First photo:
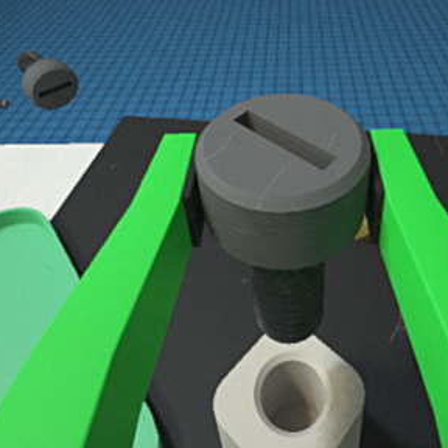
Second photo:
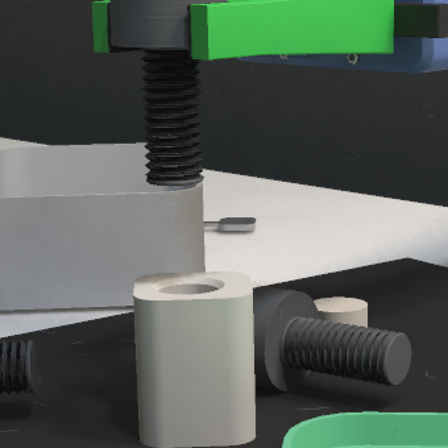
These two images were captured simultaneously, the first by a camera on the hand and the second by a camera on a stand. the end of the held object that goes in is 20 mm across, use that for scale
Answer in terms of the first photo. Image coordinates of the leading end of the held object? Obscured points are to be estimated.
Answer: (289, 311)
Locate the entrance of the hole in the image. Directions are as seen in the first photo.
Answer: (292, 391)
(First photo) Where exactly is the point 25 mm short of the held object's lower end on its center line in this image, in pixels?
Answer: (286, 255)
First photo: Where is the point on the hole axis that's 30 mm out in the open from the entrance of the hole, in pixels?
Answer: (290, 339)
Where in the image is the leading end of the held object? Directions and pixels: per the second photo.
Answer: (175, 181)
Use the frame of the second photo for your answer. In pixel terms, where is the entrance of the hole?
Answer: (188, 285)
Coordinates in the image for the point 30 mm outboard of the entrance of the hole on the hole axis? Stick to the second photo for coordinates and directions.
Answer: (185, 199)
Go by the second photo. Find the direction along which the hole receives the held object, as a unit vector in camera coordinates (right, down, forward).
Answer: [0.02, 0.97, 0.26]
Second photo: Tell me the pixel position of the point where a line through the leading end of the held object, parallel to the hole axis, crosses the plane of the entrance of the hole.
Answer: (178, 287)
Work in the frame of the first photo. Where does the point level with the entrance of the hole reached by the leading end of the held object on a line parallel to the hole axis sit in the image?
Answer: (292, 376)
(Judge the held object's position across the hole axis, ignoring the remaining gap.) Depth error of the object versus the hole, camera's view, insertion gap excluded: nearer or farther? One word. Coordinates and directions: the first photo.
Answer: farther
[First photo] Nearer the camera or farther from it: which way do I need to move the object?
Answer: Nearer the camera.
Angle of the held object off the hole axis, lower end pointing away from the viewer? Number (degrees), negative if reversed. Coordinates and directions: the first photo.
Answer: 0.0
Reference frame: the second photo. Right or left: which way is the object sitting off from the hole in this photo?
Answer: left
